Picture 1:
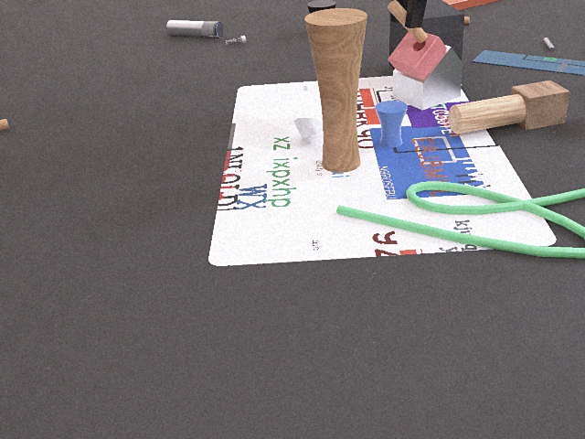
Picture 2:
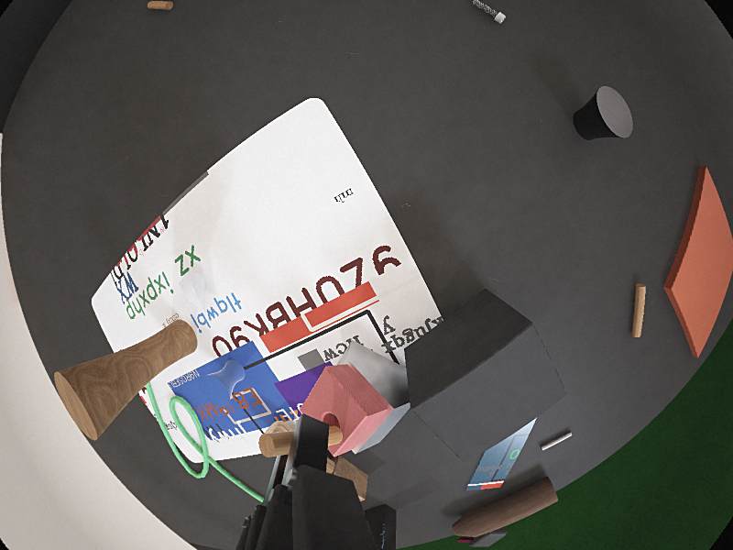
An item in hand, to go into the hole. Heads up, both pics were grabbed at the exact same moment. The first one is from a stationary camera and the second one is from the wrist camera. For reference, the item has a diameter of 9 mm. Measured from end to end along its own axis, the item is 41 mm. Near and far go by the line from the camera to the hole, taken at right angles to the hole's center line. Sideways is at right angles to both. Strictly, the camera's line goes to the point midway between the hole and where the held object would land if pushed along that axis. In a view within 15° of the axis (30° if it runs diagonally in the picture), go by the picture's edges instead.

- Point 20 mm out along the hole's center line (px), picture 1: (406, 29)
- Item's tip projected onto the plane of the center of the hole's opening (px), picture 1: (423, 39)
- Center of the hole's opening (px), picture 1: (418, 45)
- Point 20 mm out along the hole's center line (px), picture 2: (296, 433)
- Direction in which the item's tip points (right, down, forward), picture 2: [0.53, 0.33, 0.78]
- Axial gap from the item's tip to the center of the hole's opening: 1 mm

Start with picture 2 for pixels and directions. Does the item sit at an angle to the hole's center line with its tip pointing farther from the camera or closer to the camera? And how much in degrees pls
Farther, 10°

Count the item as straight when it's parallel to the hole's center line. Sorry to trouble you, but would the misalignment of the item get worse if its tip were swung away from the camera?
Yes

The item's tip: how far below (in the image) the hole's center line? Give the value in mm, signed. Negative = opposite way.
6
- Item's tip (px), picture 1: (422, 38)

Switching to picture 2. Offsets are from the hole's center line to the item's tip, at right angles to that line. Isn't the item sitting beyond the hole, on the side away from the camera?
No

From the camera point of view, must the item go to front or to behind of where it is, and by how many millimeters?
To behind, 2 mm
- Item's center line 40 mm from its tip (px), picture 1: (392, 5)
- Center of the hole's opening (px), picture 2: (329, 424)
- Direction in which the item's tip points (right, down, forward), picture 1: [0.69, 0.51, 0.52]
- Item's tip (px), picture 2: (334, 434)
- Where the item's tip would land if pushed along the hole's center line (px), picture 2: (336, 434)
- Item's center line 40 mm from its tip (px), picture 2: (268, 445)
